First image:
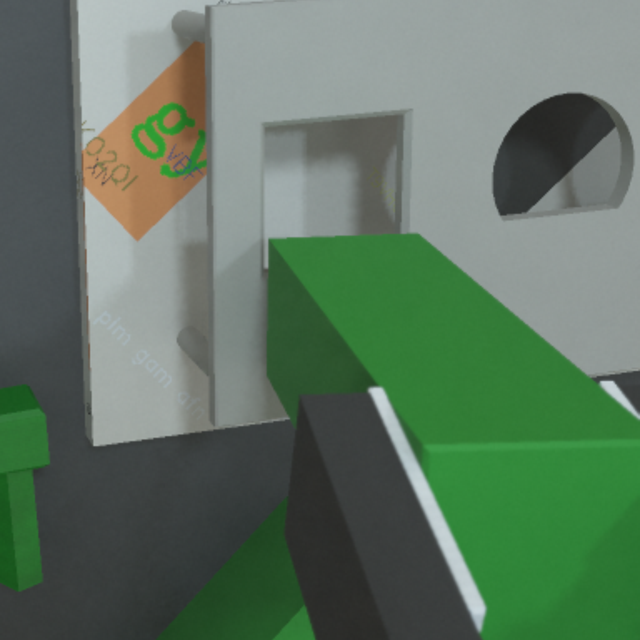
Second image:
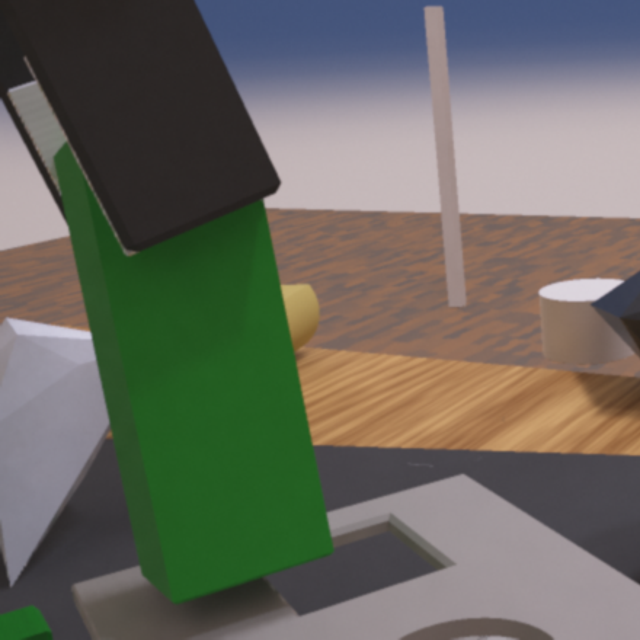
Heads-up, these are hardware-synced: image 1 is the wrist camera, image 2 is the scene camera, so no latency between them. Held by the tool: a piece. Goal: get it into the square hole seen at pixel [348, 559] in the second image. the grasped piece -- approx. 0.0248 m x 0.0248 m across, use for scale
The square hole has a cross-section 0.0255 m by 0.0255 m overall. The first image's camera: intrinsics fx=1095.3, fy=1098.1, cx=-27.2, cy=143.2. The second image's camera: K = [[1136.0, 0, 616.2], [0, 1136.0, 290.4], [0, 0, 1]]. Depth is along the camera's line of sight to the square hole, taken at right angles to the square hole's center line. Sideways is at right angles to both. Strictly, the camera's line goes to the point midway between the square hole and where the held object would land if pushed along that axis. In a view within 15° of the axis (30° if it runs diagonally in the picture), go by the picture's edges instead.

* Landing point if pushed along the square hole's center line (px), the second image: (239, 589)

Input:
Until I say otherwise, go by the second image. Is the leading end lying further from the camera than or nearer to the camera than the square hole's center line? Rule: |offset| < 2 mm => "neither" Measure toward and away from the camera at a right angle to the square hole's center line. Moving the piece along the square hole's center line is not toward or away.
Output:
Nearer

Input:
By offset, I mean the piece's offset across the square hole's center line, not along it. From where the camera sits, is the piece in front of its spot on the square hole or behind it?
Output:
in front
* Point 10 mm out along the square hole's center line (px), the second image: (342, 505)
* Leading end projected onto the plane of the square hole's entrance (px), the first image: (328, 296)
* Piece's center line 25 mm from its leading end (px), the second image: (205, 416)

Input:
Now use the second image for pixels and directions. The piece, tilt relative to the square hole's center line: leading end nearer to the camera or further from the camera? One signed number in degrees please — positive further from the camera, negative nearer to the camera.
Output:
-11

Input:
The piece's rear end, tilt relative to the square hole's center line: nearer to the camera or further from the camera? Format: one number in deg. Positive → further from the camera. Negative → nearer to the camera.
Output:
11

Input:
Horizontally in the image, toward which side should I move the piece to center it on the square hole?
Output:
The right.
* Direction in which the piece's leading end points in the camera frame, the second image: [0.18, 0.98, 0.06]
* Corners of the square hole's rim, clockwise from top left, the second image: (250, 555), (387, 515), (449, 564), (301, 612)
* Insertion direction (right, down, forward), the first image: [-0.18, -0.20, 0.96]
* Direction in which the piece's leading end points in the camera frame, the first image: [0.03, -0.23, 0.97]
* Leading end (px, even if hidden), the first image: (340, 304)
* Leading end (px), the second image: (236, 566)
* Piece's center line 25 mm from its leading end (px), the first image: (390, 366)
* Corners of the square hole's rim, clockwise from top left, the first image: (266, 128), (407, 114), (403, 258), (266, 274)

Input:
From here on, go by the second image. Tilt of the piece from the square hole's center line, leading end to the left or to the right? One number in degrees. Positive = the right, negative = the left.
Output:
4

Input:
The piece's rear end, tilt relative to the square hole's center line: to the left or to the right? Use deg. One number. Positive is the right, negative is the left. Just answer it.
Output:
-4
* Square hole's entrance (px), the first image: (336, 194)
